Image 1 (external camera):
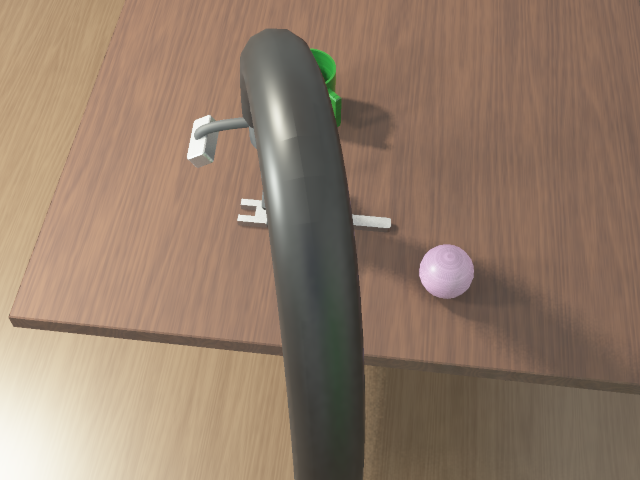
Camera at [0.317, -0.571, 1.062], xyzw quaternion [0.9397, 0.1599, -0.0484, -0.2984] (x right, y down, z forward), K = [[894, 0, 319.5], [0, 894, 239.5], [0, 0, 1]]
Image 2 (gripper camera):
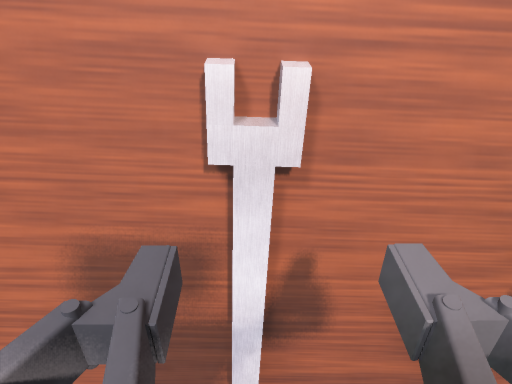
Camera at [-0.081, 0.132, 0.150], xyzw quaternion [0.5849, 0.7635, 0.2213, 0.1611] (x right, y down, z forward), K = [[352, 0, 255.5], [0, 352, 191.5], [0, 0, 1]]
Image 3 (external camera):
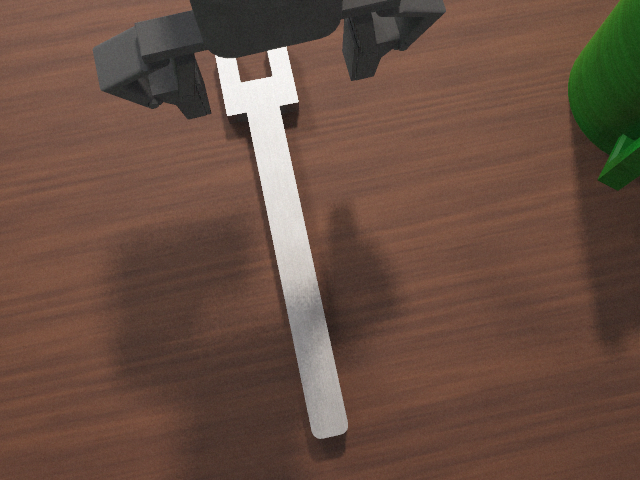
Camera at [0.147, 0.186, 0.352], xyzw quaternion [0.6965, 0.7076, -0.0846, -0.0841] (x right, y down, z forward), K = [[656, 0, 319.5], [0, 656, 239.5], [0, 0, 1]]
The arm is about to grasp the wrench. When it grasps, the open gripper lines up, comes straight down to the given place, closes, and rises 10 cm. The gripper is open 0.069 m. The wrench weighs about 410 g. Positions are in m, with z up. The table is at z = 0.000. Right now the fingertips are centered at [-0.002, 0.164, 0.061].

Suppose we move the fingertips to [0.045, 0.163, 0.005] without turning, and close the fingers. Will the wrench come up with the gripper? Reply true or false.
true

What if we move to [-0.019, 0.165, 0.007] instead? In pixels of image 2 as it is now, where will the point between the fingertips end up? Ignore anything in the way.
[285, 154]

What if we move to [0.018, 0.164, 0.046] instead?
[263, 273]

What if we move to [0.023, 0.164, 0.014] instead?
[258, 234]

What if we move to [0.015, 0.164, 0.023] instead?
[263, 233]

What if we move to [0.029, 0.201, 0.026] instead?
[329, 275]

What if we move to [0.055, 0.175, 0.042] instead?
[265, 327]

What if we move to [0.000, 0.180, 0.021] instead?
[307, 213]
